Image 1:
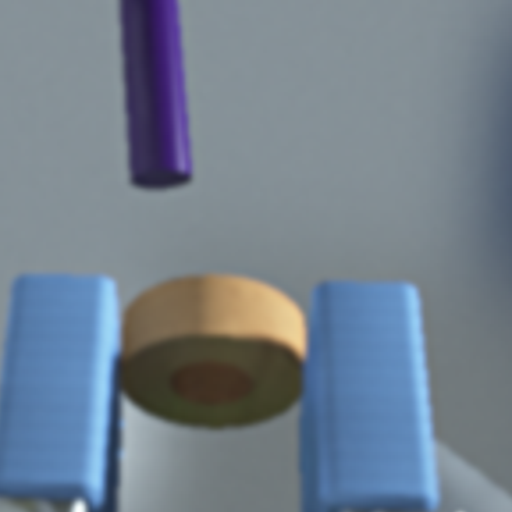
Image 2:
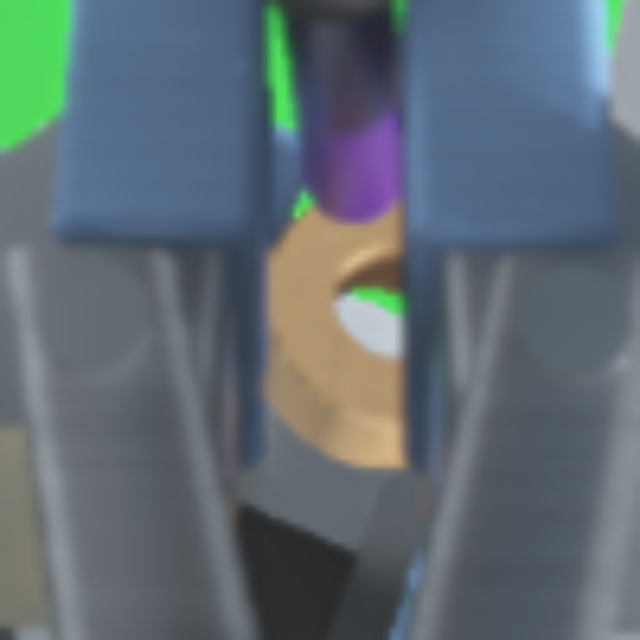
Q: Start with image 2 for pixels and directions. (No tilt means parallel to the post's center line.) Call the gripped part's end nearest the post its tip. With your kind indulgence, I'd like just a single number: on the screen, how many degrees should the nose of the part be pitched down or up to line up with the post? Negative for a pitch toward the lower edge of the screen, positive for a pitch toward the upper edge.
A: -15.7°
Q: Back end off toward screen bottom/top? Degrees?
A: Toward screen bottom, 15.7°
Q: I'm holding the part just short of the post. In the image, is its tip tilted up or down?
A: Up
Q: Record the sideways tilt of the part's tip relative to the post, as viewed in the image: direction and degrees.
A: Right, 12.1°
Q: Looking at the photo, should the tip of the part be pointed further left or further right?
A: It should be pointed further left.
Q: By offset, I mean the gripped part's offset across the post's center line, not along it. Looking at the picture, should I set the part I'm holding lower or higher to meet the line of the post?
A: higher
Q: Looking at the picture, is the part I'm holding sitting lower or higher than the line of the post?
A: lower
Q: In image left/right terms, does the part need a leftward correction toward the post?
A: Yes
